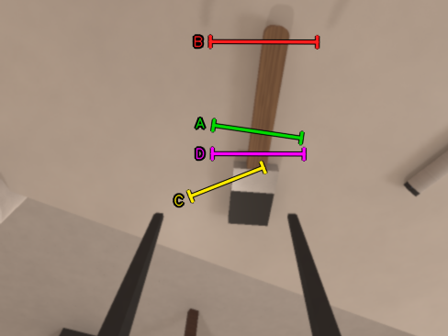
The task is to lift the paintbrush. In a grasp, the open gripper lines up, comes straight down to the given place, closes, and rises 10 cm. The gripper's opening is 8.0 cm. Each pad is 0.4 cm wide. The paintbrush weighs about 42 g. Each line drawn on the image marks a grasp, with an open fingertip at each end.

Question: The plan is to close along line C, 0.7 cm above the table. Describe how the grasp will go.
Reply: A finger hits the paintbrush on the way in.
